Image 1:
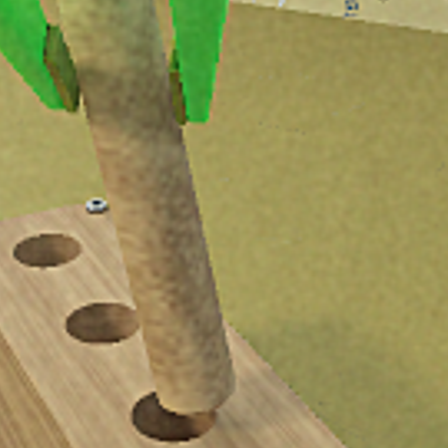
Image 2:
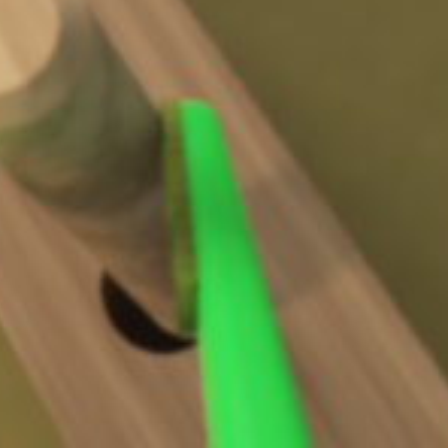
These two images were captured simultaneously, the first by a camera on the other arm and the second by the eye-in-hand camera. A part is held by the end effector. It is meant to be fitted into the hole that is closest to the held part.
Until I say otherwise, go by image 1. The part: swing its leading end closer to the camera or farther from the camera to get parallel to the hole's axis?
Farther
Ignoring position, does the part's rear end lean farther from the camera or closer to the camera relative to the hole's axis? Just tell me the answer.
Farther
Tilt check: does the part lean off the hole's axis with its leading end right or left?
Right
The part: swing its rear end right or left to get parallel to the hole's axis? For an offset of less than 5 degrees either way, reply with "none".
Right
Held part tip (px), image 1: (199, 399)
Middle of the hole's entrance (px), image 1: (173, 414)
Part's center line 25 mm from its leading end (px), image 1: (169, 273)
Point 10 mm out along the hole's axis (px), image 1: (173, 368)
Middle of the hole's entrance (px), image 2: (162, 287)
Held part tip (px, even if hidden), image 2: (199, 279)
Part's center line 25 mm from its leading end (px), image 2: (152, 222)
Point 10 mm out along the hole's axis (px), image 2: (161, 272)
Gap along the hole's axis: 3.3 mm
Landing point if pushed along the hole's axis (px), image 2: (199, 284)
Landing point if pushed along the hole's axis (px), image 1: (199, 414)
